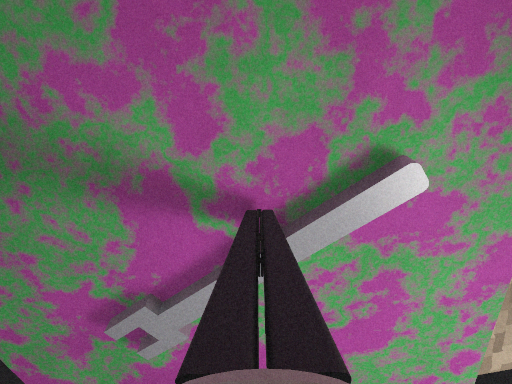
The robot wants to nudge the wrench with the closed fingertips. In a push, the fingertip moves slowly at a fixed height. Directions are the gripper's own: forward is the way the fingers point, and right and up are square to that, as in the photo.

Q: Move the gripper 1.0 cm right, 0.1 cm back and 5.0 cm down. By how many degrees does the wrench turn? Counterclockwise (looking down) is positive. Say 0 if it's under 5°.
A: -19

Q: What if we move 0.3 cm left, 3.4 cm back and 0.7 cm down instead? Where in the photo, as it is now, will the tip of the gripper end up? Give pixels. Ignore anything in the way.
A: (254, 268)
